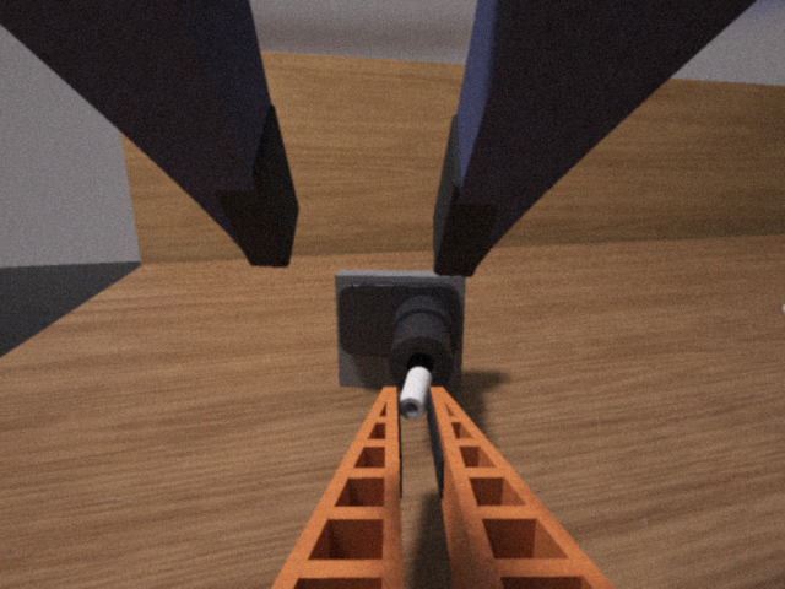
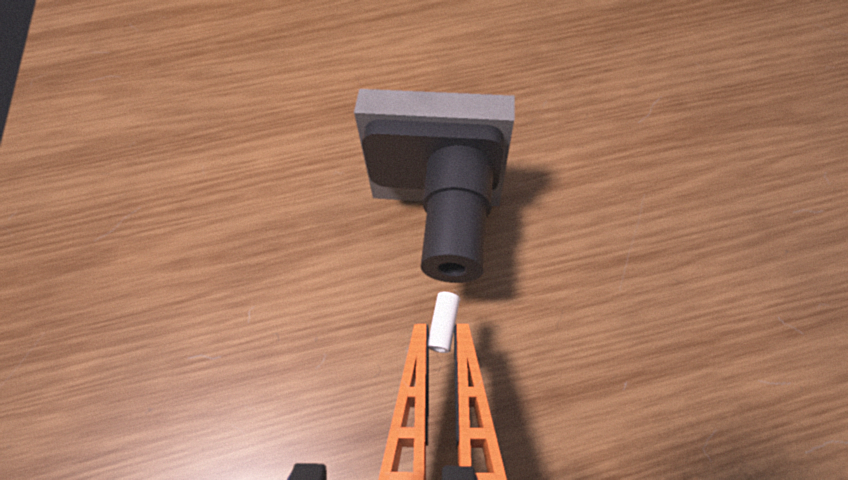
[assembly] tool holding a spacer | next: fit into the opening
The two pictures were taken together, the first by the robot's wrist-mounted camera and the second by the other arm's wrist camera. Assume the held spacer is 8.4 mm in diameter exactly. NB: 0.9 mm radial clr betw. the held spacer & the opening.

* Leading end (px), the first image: (419, 378)
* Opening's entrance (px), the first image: (420, 366)
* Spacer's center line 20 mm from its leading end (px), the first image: (411, 408)
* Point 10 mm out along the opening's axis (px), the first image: (420, 378)
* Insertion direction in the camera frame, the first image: [0.08, -0.26, 0.96]
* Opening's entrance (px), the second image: (451, 269)
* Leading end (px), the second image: (448, 296)
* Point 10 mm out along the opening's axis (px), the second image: (449, 293)
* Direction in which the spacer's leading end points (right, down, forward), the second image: [0.21, -0.87, 0.45]
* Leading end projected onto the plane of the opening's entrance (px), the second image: (451, 268)
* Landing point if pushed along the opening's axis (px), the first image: (420, 364)

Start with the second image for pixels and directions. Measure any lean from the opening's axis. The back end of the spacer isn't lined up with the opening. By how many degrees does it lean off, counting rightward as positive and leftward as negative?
-6°

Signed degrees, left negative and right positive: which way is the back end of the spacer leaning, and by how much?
-6°

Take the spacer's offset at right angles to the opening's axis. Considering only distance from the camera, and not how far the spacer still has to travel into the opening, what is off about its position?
It is too close to the camera
